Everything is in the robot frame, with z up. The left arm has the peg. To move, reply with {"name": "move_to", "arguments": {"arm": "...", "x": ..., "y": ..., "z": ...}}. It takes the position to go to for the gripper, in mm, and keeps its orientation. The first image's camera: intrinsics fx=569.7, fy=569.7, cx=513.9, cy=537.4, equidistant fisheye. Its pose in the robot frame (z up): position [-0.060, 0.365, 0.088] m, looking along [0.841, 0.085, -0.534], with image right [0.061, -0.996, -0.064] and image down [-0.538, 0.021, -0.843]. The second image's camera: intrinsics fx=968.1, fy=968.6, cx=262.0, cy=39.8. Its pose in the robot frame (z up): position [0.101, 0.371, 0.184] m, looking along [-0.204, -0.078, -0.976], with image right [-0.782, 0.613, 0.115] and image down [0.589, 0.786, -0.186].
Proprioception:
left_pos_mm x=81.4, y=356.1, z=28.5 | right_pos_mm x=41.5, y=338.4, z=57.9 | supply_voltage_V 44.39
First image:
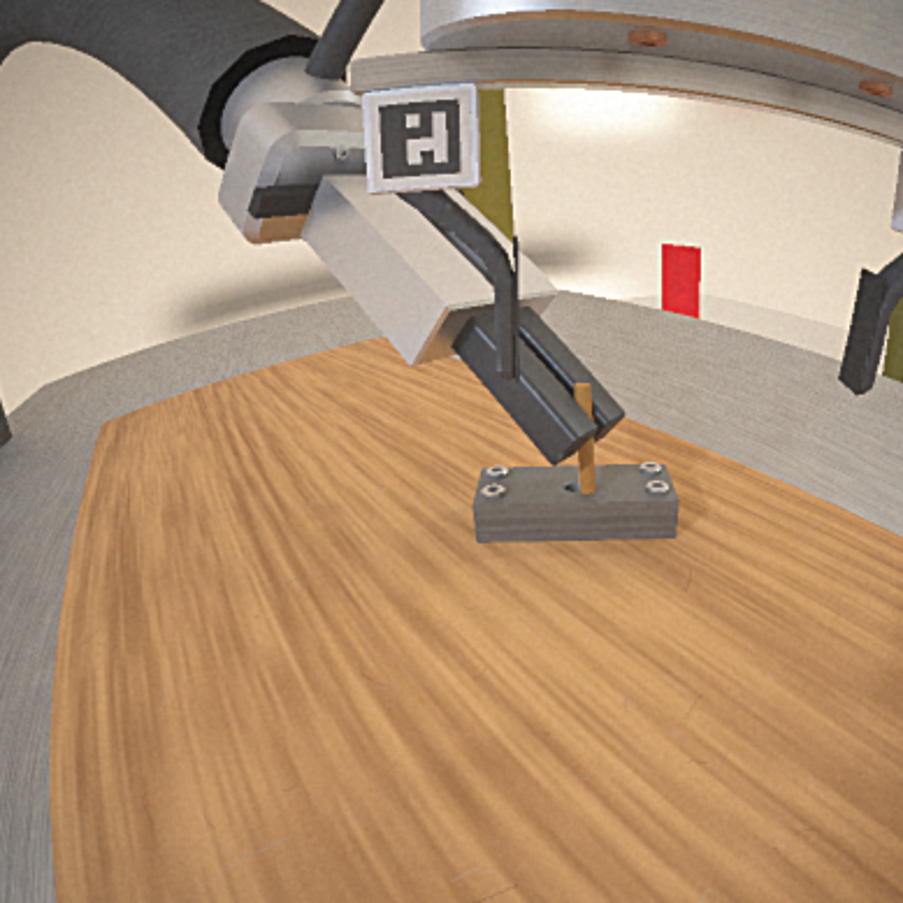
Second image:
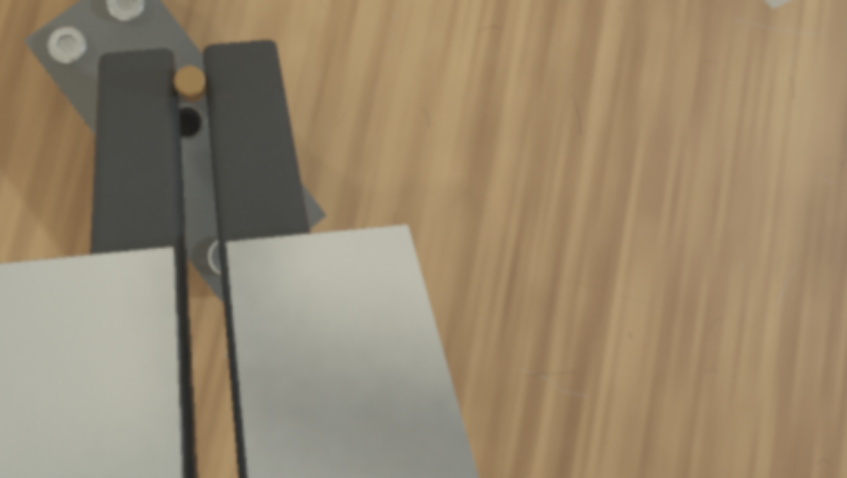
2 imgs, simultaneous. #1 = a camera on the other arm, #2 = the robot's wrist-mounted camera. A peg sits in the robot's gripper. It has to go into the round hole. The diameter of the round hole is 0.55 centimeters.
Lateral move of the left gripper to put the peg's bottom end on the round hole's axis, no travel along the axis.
{"name": "move_to", "arguments": {"arm": "left", "x": 85.7, "y": 359.9, "z": 28.5}}
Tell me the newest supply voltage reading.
44.39 V
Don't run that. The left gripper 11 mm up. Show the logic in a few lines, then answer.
Now at x=81.4, y=356.1, z=28.5
Move by x=0.0, y=0.0, z=11.0
x: 81.4 + 0.0 = 81.4
y: 356.1 + 0.0 = 356.1
z: 28.5 + 11.0 = 39.5
So: {"name": "move_to", "arguments": {"arm": "left", "x": 81.4, "y": 356.1, "z": 39.5}}
